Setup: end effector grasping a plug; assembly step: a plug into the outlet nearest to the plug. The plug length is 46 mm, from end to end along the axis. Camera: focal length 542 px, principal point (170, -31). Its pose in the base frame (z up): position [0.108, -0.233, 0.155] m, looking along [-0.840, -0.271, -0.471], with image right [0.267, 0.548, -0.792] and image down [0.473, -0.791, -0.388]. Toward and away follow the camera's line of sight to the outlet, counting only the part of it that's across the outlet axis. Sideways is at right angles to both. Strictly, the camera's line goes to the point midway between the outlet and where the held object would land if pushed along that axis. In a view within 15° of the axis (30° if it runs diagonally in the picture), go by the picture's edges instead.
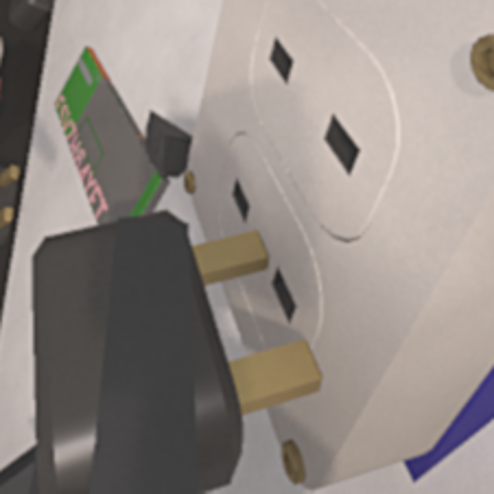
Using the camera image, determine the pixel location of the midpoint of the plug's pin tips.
(286, 301)
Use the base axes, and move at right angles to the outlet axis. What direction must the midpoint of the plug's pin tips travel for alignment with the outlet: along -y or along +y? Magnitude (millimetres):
-y, 1.4 mm
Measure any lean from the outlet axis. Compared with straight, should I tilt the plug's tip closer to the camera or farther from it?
Farther from the camera.
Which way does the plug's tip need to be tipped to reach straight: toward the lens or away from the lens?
Away from the lens, by 8°.
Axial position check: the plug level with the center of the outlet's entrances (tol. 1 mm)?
Yes
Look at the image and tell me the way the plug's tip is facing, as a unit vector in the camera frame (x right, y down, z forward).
[0.97, -0.13, 0.21]
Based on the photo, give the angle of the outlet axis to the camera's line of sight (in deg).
66°
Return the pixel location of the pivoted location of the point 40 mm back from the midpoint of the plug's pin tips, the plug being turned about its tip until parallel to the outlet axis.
(73, 346)
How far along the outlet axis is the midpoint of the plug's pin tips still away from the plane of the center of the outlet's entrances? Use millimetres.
0.8 mm
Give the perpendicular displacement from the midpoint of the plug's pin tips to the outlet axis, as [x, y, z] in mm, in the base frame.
[-13.1, -1.4, -0.7]
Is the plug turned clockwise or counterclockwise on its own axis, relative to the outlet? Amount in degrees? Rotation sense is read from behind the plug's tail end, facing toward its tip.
Counterclockwise, 2°
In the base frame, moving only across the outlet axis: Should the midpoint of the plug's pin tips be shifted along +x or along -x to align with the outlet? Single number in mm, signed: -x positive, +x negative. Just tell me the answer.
13.1
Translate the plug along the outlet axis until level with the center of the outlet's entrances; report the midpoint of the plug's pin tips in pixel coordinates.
(290, 300)
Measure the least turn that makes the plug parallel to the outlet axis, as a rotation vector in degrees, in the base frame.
[-9, 1, 1]
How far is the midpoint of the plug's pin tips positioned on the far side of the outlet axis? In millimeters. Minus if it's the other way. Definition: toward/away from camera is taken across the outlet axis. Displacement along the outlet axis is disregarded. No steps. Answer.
-7.9
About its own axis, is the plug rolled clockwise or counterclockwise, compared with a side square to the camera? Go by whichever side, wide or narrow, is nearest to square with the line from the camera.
Counterclockwise
